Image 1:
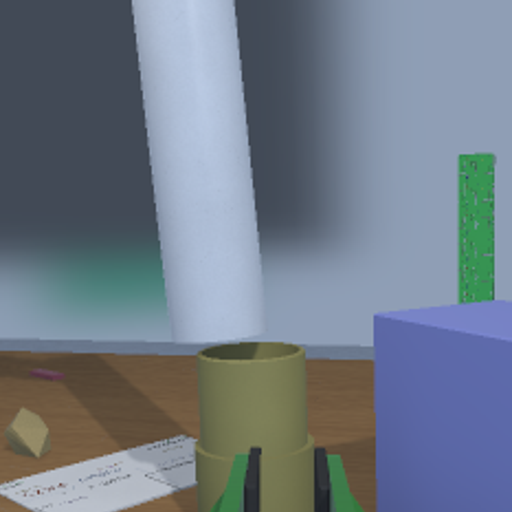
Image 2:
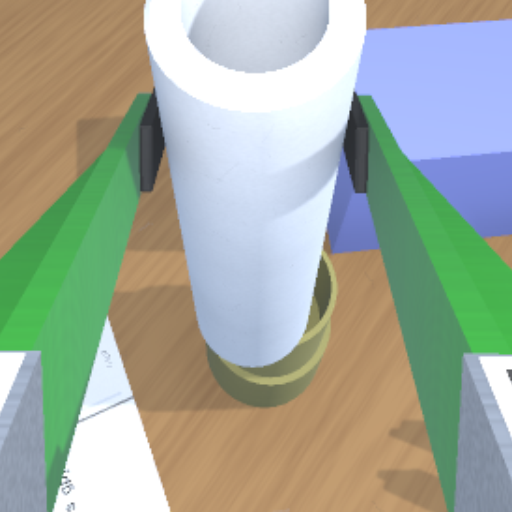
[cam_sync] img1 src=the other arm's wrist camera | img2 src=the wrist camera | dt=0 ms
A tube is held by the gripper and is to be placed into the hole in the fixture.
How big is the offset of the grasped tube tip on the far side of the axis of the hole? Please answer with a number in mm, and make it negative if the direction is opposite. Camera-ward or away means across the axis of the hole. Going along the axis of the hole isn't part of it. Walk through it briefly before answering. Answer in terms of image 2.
Image 2: lower end at x=252, y=306, hole at x=276, y=283
Image 1: lower end at x=219, y=335, hole at x=250, y=350
Let g be the gap along the axis, d the offset away from image 2's camera, and s the offset to the right in image 2
s ≈ -5.2 mm
In image 2 it looks -6.9 mm out along the axis: 0.34 g + 0.94 d + 0.03 s = -6.9
In image 1 it looks 5.1 mm out along the axis: 0.98 g + 0.02 d - 0.18 s = 5.1
Solving: g = 4.4 mm, d = -8.8 mm
=> -8.8
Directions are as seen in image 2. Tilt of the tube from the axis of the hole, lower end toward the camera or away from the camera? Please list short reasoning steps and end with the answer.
If it were straight, the tube would be seen about 19° from end-on
It's seen about 15° from end-on
Its top leans 19 - 15 = 4° toward the camera, so its lower end points away from the camera
=> Away
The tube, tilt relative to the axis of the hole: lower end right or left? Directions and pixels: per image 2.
Right
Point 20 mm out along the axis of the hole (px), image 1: x=248, y=284
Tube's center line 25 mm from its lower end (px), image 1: x=210, y=253
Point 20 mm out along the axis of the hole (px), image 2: x=283, y=254
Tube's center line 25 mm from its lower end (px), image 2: x=252, y=275
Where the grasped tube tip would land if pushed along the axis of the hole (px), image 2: x=251, y=311
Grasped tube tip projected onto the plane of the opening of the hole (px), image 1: x=220, y=349
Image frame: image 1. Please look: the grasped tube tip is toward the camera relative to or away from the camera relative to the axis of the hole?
Away
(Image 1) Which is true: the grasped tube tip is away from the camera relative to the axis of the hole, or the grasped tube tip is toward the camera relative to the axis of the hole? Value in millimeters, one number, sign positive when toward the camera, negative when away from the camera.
-4.5
